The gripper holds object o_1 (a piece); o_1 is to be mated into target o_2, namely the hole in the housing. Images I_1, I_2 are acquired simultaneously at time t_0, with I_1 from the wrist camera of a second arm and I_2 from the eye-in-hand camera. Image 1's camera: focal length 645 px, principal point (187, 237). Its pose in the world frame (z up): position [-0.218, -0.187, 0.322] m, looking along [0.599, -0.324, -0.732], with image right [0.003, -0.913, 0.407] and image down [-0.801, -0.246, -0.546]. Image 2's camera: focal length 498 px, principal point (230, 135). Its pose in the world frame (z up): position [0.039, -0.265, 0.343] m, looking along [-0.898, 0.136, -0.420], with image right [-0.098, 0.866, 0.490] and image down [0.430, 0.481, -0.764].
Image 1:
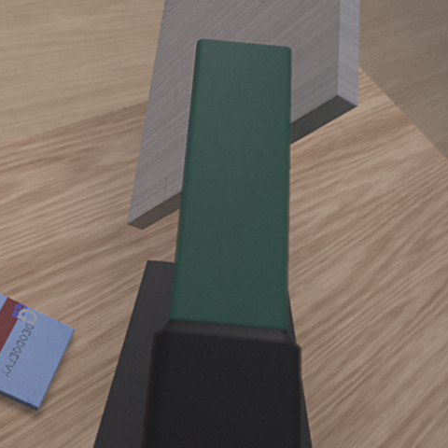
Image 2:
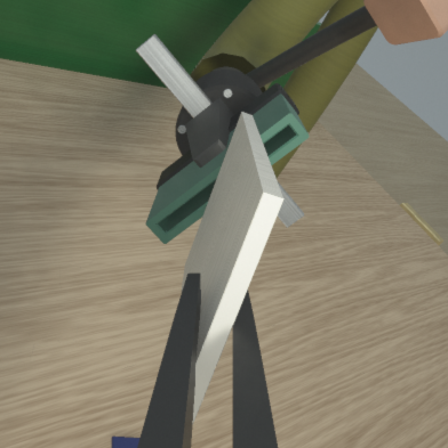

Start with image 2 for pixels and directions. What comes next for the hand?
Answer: Swing the piece's tail end 3 deg away from the camera, pivoting on its leading end. Twist it 31 deg clockwise, as seen from its tail end. Move the piece 2.9 mm right and 3.0 mm toward the camera. Then push it straight in.
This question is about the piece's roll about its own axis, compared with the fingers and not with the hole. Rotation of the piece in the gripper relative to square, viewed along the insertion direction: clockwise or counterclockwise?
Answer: Clockwise
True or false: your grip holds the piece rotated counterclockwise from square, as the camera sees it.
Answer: False
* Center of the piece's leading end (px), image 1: (218, 177)
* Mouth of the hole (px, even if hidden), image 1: (220, 189)
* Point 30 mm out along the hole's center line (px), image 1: (229, 66)
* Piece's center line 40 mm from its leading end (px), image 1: (236, 20)
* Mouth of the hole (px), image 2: (225, 181)
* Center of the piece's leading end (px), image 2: (217, 192)
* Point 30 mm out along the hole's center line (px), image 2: (224, 211)
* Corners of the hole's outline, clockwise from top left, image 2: (157, 224), (288, 125), (296, 135), (165, 233)
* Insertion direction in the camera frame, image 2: [0.00, -0.27, 0.96]
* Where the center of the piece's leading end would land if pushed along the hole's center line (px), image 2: (217, 187)
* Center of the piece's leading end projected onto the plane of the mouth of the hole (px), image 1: (217, 199)
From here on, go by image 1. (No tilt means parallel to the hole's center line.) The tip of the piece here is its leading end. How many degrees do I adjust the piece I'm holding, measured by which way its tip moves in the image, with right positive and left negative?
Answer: 2°
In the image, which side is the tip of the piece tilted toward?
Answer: Left
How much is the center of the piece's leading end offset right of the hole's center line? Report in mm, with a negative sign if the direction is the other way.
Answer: -0.5
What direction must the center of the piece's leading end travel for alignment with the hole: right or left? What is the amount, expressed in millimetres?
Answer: Right, 0.5 mm
